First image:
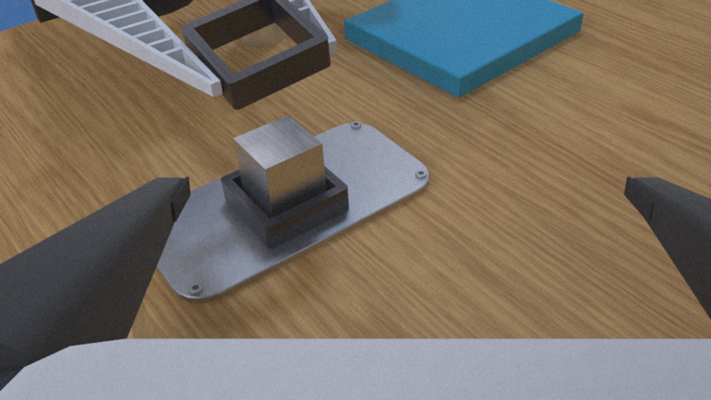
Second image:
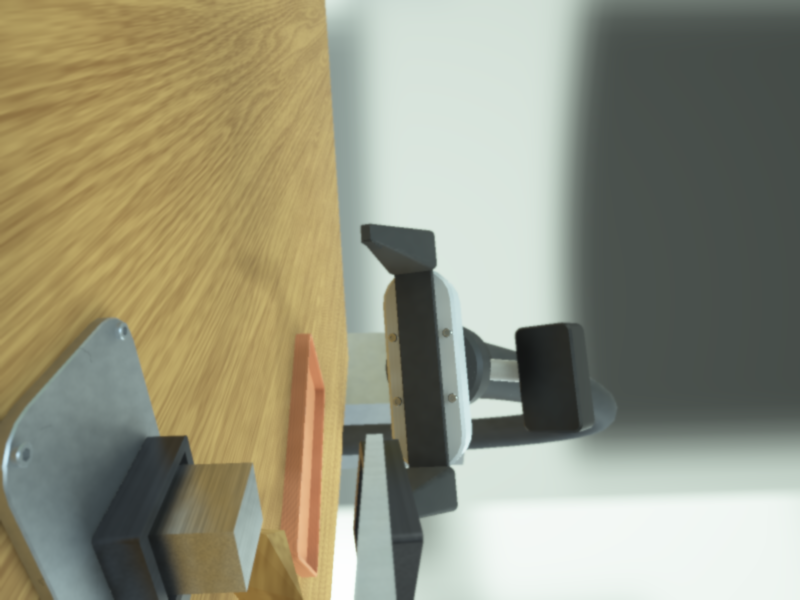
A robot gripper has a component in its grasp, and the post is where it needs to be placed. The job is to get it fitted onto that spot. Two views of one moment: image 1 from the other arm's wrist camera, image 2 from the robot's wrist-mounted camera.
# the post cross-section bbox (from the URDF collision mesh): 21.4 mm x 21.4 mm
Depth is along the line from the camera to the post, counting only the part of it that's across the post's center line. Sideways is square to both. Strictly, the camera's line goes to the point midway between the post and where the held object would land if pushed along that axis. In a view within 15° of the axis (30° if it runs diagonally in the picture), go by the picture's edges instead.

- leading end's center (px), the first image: (258, 59)
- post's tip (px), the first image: (277, 141)
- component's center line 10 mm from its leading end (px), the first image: (253, 32)
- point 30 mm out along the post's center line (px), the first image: (265, 59)
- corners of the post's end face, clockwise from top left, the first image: (233, 138), (288, 115), (322, 143), (265, 169)
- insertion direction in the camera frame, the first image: [0.05, 0.76, 0.65]
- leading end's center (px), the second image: (362, 533)
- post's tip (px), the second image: (249, 524)
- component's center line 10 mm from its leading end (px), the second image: (402, 531)
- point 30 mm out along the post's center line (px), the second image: (369, 520)
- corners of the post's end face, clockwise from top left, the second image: (252, 462), (262, 519), (246, 591), (233, 531)
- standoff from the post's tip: 28.4 mm
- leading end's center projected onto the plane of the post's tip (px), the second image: (247, 538)
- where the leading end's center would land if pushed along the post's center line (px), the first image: (270, 136)
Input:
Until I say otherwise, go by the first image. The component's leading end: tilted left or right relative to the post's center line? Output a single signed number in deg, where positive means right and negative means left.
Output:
3
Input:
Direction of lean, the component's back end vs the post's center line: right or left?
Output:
left
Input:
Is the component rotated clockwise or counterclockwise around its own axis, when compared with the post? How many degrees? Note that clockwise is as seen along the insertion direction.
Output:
clockwise, 2°
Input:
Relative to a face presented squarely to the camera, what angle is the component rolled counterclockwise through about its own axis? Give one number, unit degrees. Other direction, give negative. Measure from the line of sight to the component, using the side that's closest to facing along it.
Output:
21
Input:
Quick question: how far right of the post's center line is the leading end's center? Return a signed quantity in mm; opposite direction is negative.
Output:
-1.9
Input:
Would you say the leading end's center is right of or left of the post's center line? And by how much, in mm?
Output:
left, 1.9 mm
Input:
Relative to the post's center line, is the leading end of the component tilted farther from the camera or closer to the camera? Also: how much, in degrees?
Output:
farther, 10°
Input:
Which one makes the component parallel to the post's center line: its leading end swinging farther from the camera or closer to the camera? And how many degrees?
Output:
closer, 10°
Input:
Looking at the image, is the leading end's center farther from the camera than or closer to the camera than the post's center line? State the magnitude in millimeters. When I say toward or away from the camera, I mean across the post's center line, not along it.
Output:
farther, 3.1 mm
